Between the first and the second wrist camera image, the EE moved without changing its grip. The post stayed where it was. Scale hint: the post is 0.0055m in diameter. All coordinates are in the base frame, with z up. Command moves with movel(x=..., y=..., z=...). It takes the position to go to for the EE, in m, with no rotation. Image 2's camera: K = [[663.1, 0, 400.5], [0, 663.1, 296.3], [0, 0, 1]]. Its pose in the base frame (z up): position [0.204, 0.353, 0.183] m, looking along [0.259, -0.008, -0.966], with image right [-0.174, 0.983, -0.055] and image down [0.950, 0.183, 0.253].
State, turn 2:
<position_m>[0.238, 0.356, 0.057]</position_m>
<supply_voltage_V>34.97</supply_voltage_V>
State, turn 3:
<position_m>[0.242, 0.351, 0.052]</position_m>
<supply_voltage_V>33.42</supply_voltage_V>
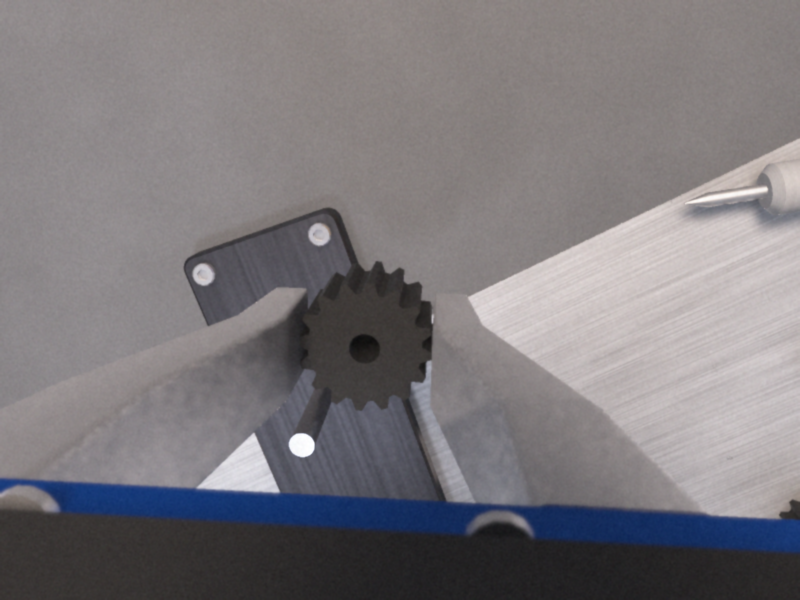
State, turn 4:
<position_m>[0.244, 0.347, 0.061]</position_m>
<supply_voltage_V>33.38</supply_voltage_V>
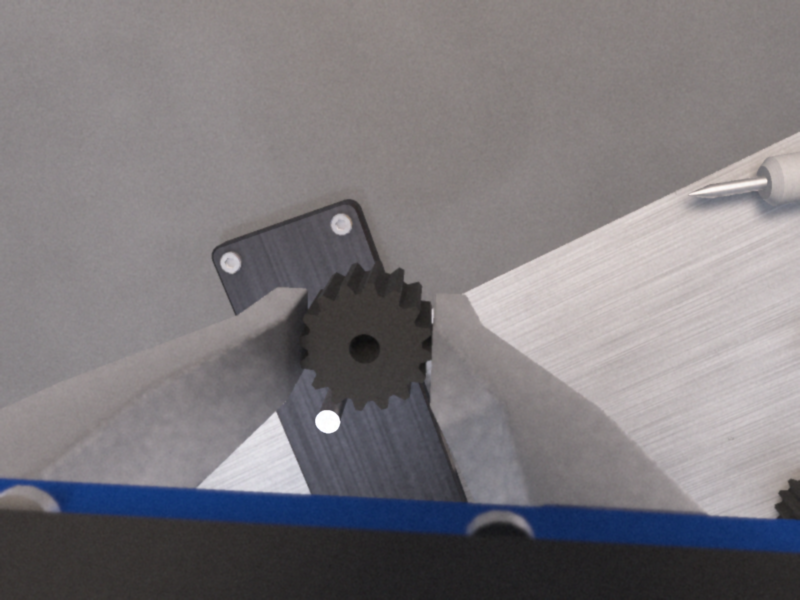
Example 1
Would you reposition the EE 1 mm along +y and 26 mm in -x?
movel(x=0.218, y=0.348, z=0.061)
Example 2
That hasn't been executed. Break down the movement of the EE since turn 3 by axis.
[0.002, -0.004, 0.009]
